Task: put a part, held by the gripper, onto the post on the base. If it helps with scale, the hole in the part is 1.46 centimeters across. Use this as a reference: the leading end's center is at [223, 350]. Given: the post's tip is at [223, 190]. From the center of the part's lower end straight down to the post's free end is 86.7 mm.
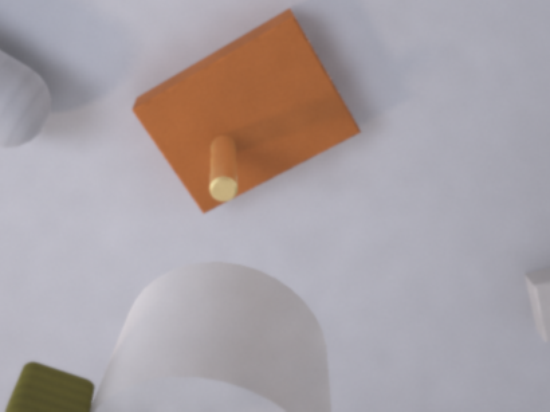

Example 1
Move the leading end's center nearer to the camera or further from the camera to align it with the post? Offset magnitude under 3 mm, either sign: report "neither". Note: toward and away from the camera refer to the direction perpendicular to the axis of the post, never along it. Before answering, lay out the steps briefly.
Leading end at [223, 350], post at [223, 190]
Gap along the axis ≈ 86.7 mm
Pushed straight on, it lands at [223, 115]
Its miss has a component of 75.4 px nearer to the camera
Scale that way ≈ 3.3 px/mm
Offset = 75.4 / 3.3 = 22.8 mm
Final answer: Further
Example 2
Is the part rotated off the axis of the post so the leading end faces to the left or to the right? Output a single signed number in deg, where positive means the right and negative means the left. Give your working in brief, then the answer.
Leading end at [223, 350]
10 mm back along its center line: [214, 407]
If it were straight, that would be at [223, 411]
The difference has a component of 9.1 px to the left
At about 8.42 px/mm, that's 9.1 / 8.42 = 1.1 mm
Its back end leans asin(1.1 / 10) = 6° that way, so its leading end points to the right
Final answer: 6
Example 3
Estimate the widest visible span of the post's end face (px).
23 px
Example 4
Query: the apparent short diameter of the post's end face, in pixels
20 px
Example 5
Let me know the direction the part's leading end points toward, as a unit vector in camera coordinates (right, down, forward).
[0.17, -0.28, 0.95]
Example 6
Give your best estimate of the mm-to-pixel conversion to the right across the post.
3.6
